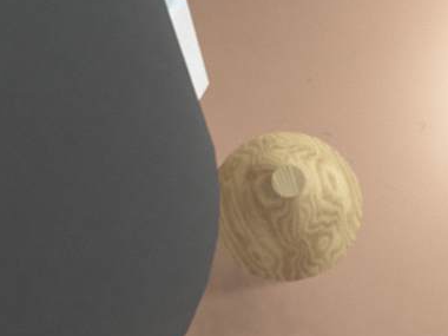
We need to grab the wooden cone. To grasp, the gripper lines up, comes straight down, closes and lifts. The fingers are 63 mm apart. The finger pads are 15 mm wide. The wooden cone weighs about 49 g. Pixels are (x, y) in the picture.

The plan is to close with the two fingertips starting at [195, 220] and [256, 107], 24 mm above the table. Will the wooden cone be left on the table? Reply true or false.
true
